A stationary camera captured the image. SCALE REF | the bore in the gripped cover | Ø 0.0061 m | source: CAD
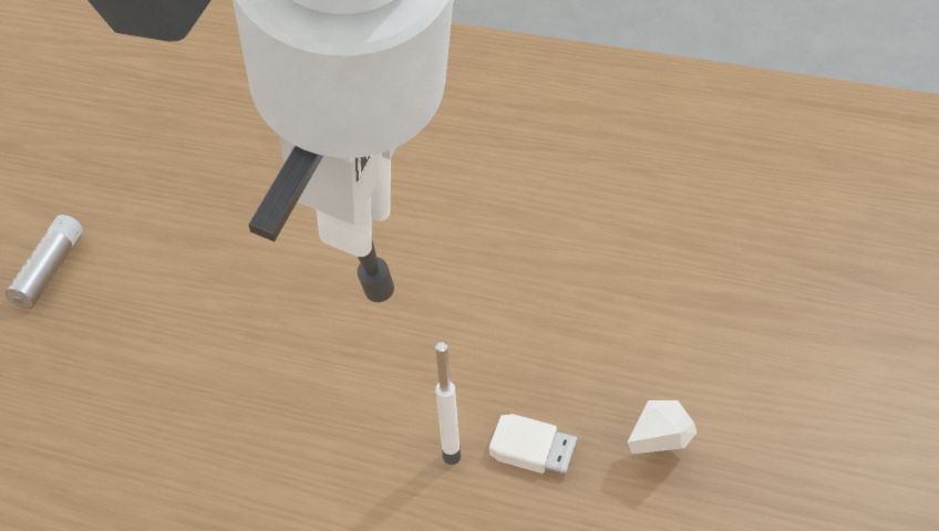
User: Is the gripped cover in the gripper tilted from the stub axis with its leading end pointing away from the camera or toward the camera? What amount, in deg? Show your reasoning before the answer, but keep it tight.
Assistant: Leading end at (379, 289)
20 mm back along its center line: (371, 267)
If it were straight, that would be at (374, 259)
The difference has a component of 6.8 px toward the camera
At about 1.69 px/mm, that's 6.8 / 1.69 = 4.0 mm
Its tail end leans asin(4.0 / 20) = 12° that way, so its leading end points away from the camera
Answer: away, 12 deg

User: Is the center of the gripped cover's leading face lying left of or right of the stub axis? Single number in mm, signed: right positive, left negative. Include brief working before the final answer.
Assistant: Leading end at (379, 289), stub at (441, 345)
Gap along the axis ≈ 30.8 mm
Pushed straight on, it lands at (386, 330)
Its miss has a component of 52.9 px left
Scale that way ≈ 2.12 px/mm
Offset = 52.9 / 2.12 = 25.0 mm
Answer: -25.0

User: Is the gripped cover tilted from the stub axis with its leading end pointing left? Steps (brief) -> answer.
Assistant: Leading end at (379, 289)
20 mm back along its center line: (371, 267)
If it were straight, that would be at (374, 259)
The difference has a component of 4.1 px left
At about 2.29 px/mm, that's 4.1 / 2.29 = 1.8 mm
Its tail end leans asin(1.8 / 20) = 5° that way, so its leading end points right
Answer: no

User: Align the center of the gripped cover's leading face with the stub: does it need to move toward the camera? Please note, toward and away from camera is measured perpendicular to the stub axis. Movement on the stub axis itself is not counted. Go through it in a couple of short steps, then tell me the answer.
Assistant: Leading end at (379, 289), stub at (441, 345)
Gap along the axis ≈ 30.8 mm
Pushed straight on, it lands at (386, 330)
Its miss has a component of 22.1 px away from the camera
Scale that way ≈ 1.67 px/mm
Offset = 22.1 / 1.67 = 13.2 mm
Answer: yes

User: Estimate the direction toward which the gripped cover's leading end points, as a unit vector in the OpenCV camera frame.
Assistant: [0.10, 0.49, 0.87]

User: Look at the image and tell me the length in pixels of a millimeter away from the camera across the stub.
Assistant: 1.7
